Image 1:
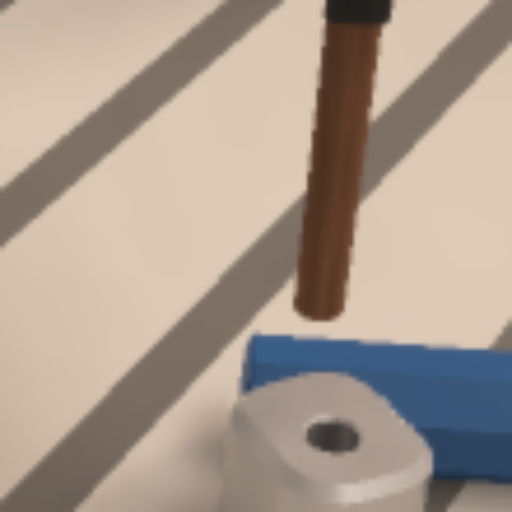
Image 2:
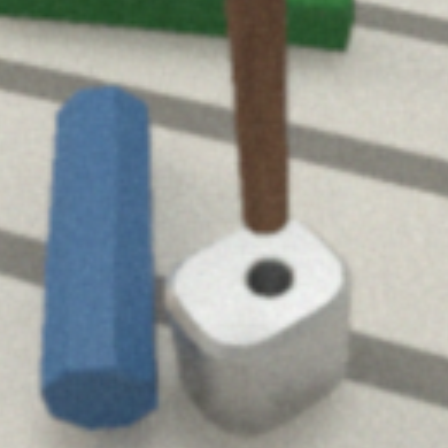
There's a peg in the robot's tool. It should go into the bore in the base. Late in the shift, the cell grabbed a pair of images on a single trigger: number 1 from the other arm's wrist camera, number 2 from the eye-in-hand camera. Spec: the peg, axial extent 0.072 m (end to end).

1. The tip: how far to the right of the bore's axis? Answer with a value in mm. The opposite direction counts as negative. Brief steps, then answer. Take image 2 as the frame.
Tip at (265, 219), bore at (269, 277)
Gap along the axis ≈ 19.8 mm
Pushed straight in, it lands at (269, 302)
Its miss has a component of 1.4 px to the left
Scale that way ≈ 6.29 px/mm
Offset = 1.4 / 6.29 = 0.2 mm
Answer: -0.2
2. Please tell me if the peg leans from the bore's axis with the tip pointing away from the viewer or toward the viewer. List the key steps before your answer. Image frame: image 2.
If it were straight, the peg would be seen about 41° from end-on
It's seen about 39° from end-on
Its top leans 41 - 39 = 2° toward the viewer, so its tip points away from the viewer
Answer: Away
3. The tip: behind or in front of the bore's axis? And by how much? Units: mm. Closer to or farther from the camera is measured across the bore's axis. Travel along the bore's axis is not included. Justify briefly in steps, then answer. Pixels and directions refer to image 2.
Image 2: tip at (265, 219), bore at (269, 277)
Image 1: tip at (318, 309), bore at (332, 434)
Let g be the gap along the axis, d the offset away from image 2's camera, and s the offset to the right in image 2
s ≈ -0.2 mm
In image 2 it looks 8.2 mm out along the axis: 0.61 g + 0.79 d = 8.2
In image 1 it looks 16.0 mm out along the axis: 0.82 g + 0.04 d - 0.58 s = 16.0
Solving: g = 19.6 mm, d = -4.8 mm
Answer: In front, 4.8 mm
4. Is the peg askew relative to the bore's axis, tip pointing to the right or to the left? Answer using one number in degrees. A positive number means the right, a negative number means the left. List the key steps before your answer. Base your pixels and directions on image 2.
Tip at (265, 219)
30 mm back along its center line: (258, 62)
If it were straight, that would be at (258, 55)
The difference has a component of 0.1 px to the left
At about 8.34 px/mm, that's 0.1 / 8.34 = 0.0 mm
Its top leans asin(0.0 / 30) = 0° that way
Answer: 0
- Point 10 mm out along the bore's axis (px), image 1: (343, 375)
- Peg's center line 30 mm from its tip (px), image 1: (344, 99)
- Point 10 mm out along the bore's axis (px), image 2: (268, 237)
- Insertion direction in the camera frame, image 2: [0.05, 0.64, 0.77]
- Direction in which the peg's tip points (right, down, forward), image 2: [0.05, 0.61, 0.79]
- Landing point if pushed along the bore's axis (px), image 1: (297, 429)
